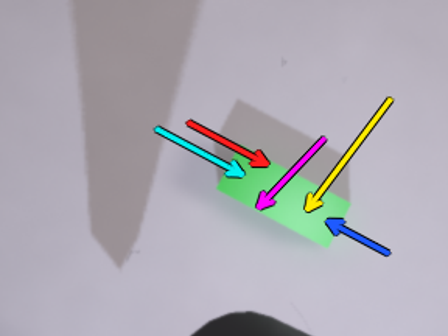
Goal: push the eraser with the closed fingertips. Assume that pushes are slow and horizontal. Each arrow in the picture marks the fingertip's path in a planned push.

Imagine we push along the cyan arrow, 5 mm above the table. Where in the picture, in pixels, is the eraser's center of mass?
[284, 196]

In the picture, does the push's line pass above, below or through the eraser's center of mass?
Through it

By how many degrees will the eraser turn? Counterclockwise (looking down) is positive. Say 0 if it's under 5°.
0
